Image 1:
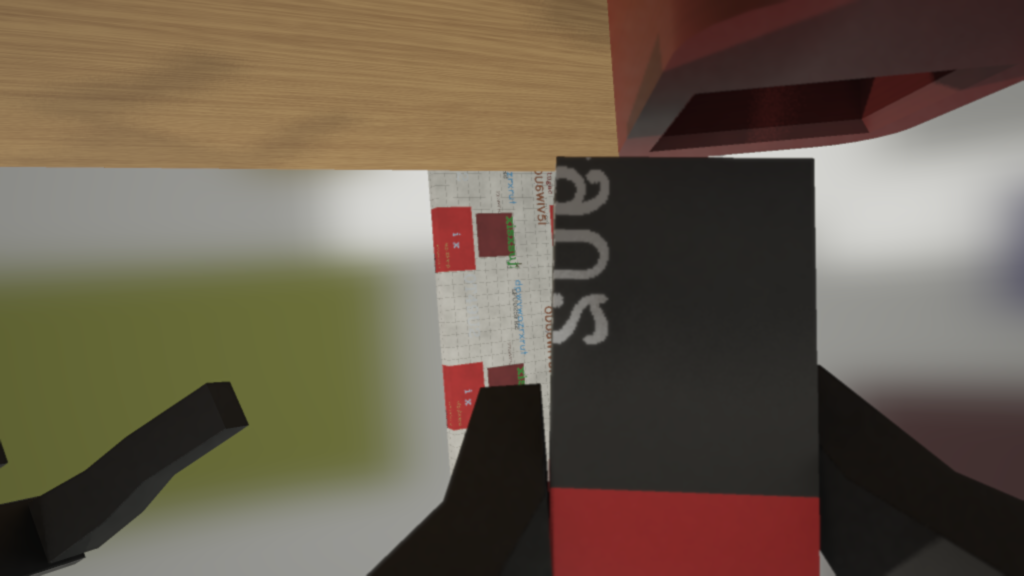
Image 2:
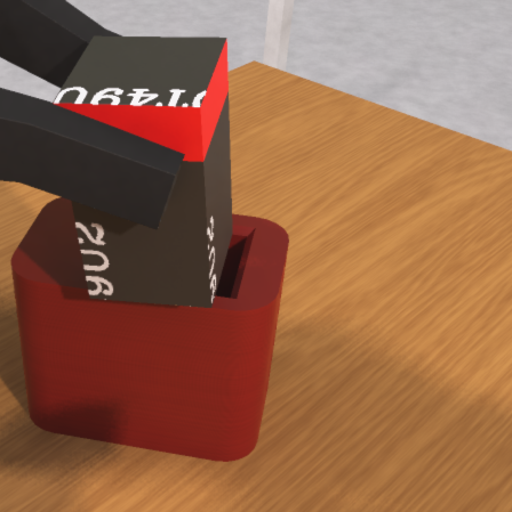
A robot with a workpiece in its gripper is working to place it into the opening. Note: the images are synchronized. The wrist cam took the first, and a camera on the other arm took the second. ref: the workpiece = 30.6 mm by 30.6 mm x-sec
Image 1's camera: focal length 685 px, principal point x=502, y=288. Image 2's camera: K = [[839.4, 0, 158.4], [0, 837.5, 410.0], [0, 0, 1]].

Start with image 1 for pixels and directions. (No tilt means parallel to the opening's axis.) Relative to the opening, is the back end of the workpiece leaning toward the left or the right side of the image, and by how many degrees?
Toward the left side, 3.7 degrees
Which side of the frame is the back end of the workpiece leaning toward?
Left
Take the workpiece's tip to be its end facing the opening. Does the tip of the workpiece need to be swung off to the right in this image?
No.
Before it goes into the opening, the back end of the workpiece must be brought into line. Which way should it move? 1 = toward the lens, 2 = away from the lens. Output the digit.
2
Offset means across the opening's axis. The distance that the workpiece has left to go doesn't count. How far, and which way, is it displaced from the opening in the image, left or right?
19 mm left
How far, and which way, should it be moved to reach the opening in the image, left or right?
19 mm right
